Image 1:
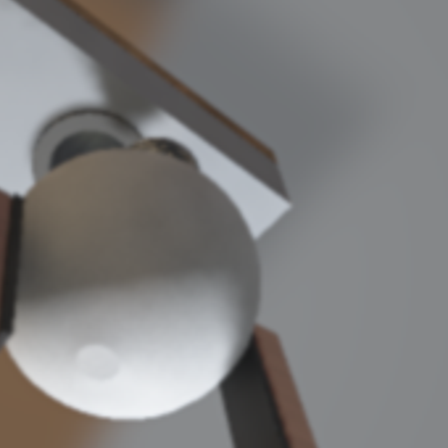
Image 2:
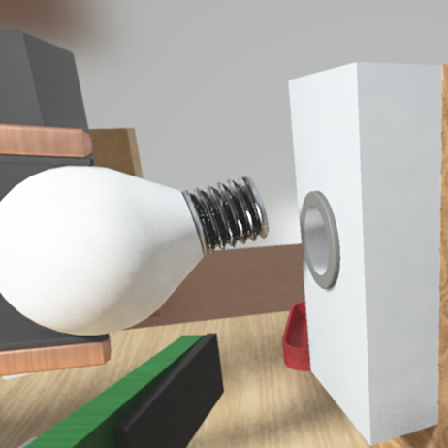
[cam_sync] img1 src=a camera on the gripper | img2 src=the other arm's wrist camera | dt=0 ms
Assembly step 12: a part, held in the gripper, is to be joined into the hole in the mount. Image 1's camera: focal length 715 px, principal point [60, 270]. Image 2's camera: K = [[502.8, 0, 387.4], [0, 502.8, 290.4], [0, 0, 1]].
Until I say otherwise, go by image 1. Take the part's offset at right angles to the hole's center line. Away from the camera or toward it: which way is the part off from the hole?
toward
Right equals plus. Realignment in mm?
-20.6 mm
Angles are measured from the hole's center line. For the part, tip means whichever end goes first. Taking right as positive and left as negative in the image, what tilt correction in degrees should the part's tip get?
-9°
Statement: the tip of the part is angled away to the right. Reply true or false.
true
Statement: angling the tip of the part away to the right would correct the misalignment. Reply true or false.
false
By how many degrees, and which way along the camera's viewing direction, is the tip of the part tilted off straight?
4° away from the camera
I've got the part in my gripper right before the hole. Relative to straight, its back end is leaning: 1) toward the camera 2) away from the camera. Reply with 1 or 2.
1
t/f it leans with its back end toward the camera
true
